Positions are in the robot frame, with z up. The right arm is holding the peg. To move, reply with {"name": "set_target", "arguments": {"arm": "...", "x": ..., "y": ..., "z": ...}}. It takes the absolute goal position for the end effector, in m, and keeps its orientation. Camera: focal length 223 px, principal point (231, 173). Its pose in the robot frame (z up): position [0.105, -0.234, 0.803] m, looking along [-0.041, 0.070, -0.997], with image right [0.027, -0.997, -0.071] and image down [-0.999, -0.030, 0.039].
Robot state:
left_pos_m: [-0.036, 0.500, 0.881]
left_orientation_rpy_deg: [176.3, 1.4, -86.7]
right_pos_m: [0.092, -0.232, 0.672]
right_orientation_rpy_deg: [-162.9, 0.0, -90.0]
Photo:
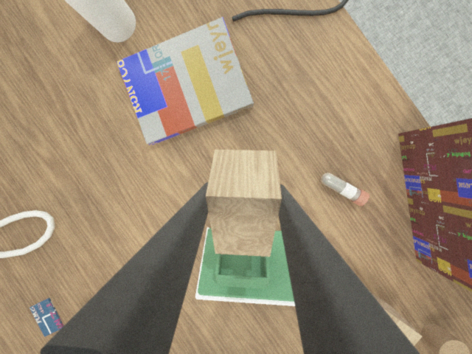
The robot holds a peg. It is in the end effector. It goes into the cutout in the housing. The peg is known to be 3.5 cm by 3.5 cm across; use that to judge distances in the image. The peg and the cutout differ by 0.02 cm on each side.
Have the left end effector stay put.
{"name": "set_target", "arguments": {"arm": "left", "x": -0.036, "y": 0.500, "z": 0.881}}
